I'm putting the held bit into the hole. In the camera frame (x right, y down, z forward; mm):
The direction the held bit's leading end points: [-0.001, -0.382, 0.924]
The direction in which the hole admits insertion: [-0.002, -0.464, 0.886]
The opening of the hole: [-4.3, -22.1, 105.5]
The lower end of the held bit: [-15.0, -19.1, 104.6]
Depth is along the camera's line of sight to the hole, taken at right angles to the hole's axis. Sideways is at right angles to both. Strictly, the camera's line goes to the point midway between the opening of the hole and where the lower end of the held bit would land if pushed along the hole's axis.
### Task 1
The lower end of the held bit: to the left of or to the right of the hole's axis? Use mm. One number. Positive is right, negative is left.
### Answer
-9.6
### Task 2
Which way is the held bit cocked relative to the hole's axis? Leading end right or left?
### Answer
Right
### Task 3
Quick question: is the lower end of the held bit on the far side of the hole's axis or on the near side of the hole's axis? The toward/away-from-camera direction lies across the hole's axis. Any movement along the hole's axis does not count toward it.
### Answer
Far side
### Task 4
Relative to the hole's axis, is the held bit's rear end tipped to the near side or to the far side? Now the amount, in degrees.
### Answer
5° to the near side
